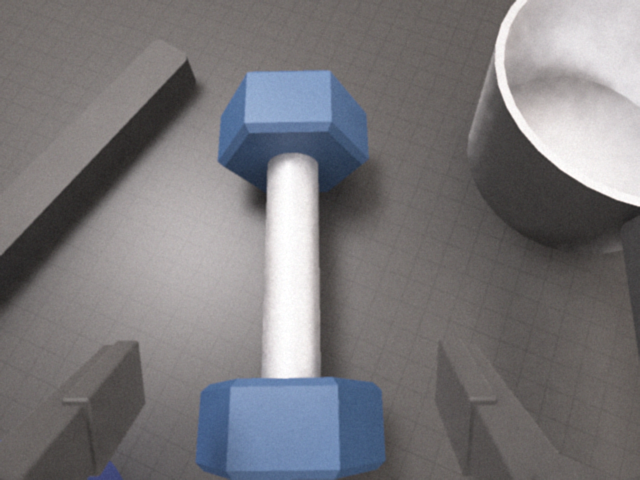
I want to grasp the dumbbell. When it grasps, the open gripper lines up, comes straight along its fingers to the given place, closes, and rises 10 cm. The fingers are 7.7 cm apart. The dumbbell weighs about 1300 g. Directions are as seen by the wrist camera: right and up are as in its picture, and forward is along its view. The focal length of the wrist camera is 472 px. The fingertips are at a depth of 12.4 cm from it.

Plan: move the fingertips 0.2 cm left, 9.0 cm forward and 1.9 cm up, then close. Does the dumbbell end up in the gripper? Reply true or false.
true
